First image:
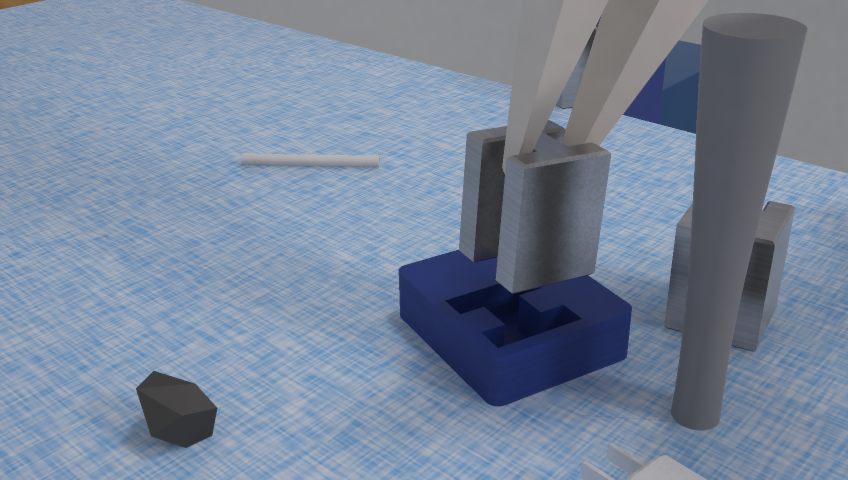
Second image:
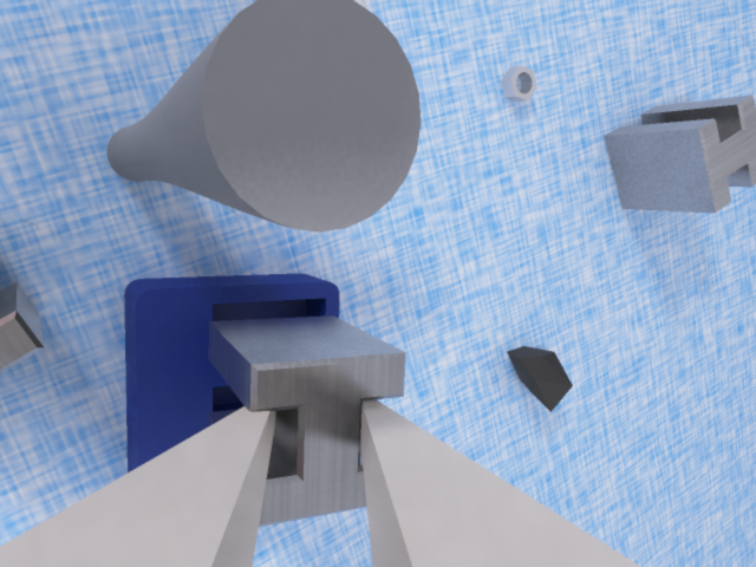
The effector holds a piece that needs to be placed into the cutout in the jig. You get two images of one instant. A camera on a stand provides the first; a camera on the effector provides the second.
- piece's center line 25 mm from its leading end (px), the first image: [531, 205]
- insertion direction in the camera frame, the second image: [-0.48, -0.13, 0.87]
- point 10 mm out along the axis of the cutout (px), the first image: [512, 287]
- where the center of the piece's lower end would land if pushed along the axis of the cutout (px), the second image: [252, 364]

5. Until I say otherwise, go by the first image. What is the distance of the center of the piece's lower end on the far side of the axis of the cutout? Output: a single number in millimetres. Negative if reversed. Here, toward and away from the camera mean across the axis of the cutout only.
+5

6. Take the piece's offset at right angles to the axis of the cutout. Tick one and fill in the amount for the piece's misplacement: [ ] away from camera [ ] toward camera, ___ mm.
Away from camera, 5 mm

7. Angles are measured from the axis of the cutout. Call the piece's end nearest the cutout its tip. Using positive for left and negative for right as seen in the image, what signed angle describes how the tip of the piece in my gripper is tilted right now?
3°
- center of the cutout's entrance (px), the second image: [271, 358]

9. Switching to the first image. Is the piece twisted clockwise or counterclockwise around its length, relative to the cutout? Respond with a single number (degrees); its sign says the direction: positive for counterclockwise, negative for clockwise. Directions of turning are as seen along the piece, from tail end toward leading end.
0

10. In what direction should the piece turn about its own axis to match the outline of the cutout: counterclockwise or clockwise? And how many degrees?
0°
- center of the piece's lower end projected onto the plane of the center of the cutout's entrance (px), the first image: [523, 303]
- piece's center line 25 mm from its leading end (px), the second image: [297, 404]
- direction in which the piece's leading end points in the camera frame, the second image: [-0.42, -0.13, 0.90]
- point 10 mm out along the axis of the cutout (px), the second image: [281, 366]
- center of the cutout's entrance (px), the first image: [512, 309]
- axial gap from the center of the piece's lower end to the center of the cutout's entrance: 18 mm
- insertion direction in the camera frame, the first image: [0.02, 0.88, 0.47]

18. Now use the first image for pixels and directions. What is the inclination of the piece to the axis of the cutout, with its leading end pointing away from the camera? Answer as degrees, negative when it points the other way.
-2

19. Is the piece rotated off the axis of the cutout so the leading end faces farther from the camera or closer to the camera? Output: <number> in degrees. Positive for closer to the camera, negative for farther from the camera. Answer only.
+2
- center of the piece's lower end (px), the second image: [271, 379]
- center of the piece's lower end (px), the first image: [525, 263]

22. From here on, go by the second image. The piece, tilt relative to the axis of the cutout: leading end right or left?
right

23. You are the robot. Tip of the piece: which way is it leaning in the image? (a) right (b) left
a
